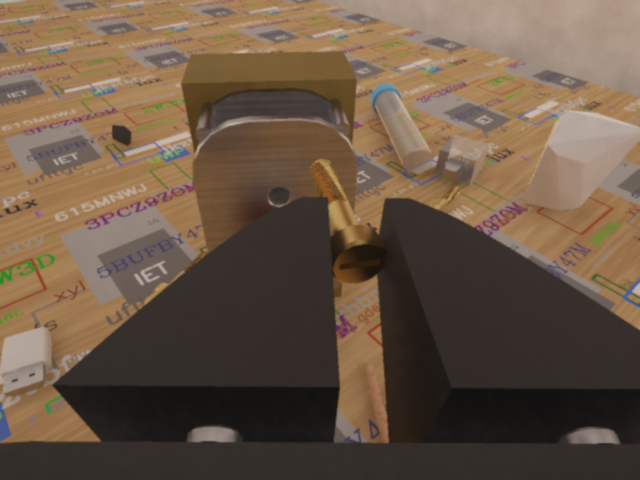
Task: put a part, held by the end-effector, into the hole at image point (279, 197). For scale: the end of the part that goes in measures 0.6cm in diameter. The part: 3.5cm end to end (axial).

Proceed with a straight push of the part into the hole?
Not yet. Swing the part's rear end 5° to the left, pivoting on its tip. Shift the part 13.0 mm to the left and 25.7 mm further from the camera. Then push it straight in.
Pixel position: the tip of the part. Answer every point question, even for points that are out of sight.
(321, 169)
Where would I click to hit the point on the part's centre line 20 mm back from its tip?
(340, 216)
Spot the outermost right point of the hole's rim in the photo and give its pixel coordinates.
(290, 195)
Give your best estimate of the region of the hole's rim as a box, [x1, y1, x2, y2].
[268, 187, 290, 205]
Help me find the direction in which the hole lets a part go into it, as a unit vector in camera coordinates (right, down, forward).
[-0.12, -0.65, 0.75]
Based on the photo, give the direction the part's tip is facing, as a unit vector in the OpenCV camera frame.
[-0.20, -0.63, 0.75]
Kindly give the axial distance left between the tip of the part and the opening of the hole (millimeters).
27.5
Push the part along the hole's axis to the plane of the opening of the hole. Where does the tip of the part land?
(310, 120)
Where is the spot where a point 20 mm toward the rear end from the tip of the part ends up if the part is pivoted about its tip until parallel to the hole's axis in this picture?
(332, 217)
